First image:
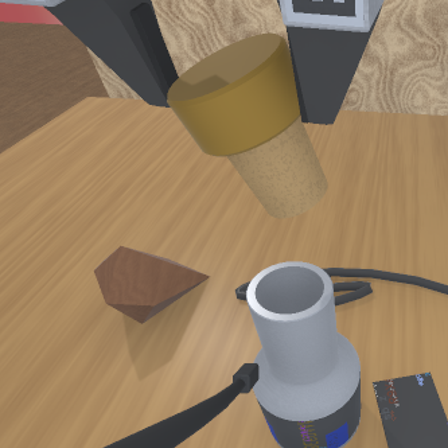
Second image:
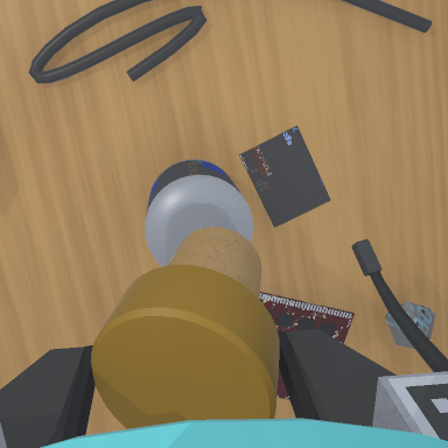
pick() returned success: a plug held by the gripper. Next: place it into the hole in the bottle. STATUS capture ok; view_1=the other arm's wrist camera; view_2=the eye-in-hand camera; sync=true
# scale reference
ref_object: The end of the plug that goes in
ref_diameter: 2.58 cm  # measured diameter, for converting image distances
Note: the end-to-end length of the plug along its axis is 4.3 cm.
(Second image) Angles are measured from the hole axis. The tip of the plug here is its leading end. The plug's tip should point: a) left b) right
a
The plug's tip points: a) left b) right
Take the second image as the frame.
b
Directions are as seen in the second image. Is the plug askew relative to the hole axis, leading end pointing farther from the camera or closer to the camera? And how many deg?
closer, 5.2°
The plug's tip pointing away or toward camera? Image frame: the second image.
toward
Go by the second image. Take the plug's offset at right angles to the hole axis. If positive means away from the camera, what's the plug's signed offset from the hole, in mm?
-18.5 mm
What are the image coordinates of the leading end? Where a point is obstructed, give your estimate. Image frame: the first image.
(296, 195)
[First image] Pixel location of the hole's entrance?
(290, 288)
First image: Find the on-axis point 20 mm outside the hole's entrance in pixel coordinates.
(281, 246)
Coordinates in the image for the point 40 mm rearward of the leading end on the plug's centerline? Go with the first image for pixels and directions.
(229, 76)
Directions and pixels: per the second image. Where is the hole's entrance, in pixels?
(210, 280)
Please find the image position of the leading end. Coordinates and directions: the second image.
(218, 265)
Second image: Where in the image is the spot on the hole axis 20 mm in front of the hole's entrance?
(217, 310)
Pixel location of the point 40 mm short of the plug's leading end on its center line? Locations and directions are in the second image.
(180, 379)
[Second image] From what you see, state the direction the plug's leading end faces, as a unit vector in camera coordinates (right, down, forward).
[0.26, -0.34, 0.90]
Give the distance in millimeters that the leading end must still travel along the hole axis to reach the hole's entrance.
28.6 mm
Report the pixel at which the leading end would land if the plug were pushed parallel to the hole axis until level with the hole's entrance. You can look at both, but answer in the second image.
(208, 230)
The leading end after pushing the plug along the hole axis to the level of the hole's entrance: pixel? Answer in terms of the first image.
(305, 257)
